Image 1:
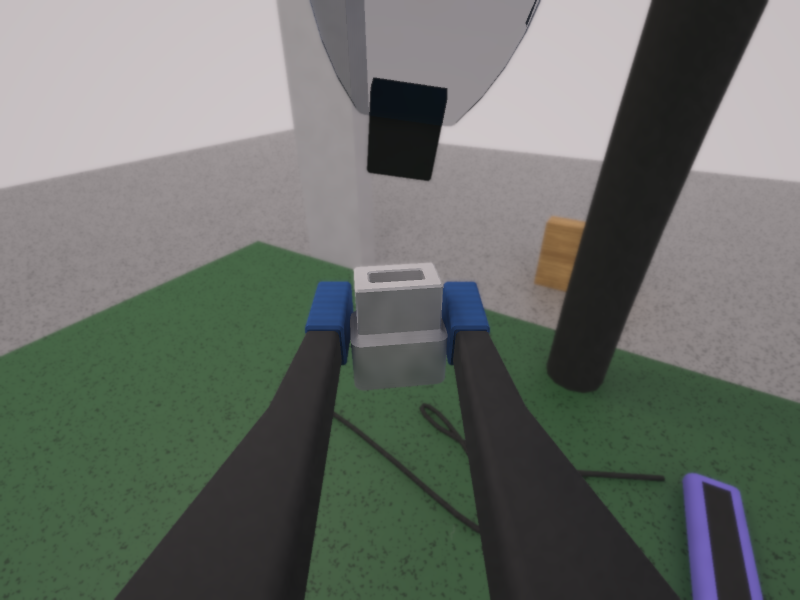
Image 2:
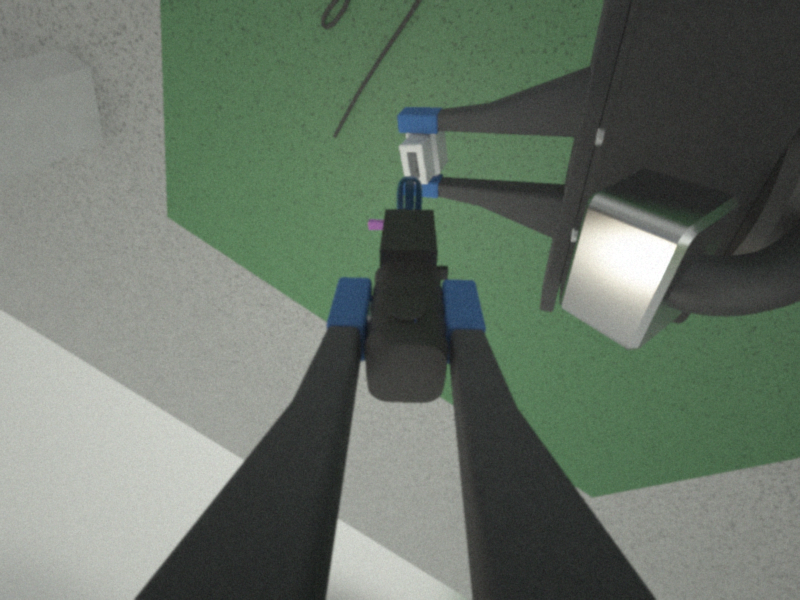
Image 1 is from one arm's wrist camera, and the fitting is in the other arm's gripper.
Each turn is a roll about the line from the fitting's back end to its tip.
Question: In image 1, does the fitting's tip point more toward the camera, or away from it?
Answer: away
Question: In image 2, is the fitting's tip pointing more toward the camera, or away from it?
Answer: away
